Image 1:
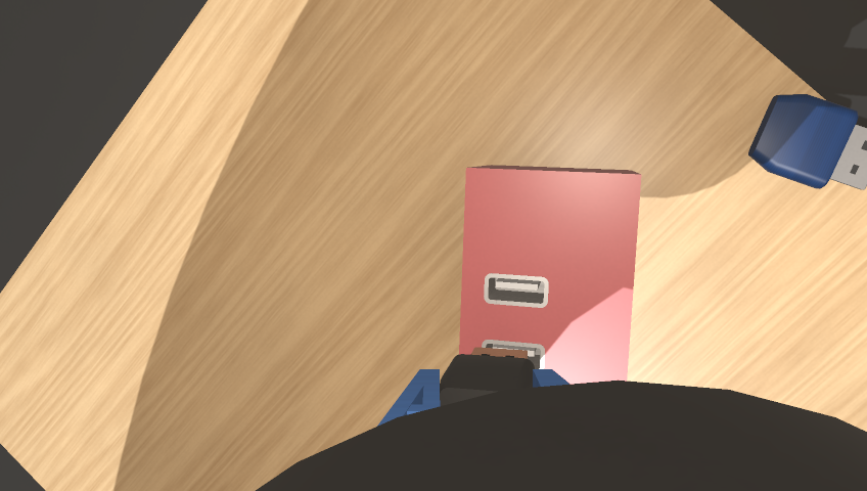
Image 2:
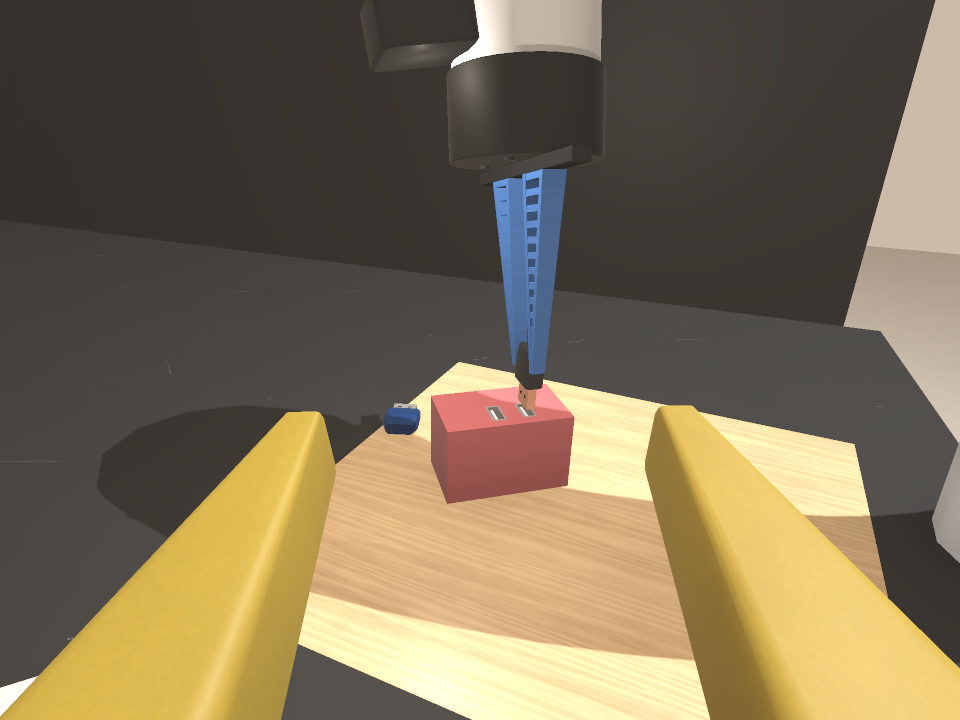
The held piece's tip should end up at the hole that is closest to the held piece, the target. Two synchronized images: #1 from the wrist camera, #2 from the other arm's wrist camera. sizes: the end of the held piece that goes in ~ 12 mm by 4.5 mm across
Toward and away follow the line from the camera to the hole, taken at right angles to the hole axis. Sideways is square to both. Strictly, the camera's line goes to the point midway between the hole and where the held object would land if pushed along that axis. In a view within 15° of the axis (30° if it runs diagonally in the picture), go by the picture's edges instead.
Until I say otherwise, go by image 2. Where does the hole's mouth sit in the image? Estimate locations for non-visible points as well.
(525, 409)
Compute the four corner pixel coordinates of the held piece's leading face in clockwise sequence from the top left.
(517, 399), (525, 398), (535, 409), (526, 410)
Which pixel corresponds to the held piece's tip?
(526, 404)
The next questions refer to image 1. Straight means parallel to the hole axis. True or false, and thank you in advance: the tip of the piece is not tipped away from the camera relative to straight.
True
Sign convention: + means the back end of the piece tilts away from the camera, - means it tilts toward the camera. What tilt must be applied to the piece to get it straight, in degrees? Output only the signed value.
-2
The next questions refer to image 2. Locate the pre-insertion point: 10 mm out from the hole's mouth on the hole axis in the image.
(526, 391)
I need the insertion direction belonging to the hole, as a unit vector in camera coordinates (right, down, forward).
[-0.03, 0.91, 0.40]
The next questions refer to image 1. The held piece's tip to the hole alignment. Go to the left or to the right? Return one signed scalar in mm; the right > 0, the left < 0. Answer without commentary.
2.4
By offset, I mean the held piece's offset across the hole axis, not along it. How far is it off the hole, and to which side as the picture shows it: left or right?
2.4 mm to the left
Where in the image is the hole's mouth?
(512, 356)
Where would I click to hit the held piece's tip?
(500, 357)
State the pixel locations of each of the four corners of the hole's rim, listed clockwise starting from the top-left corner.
(486, 343), (540, 348), (539, 370), (485, 364)
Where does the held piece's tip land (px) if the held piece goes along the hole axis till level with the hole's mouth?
(503, 352)
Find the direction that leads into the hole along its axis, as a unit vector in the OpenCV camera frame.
[0.22, -0.12, 0.97]
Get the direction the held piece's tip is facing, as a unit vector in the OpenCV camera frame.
[0.22, -0.15, 0.96]
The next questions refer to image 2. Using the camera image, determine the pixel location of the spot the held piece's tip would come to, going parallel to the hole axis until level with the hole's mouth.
(525, 412)
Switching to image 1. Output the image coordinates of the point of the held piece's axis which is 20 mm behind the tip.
(487, 389)
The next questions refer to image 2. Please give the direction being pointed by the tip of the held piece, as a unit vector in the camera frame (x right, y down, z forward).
[-0.06, 0.92, 0.40]
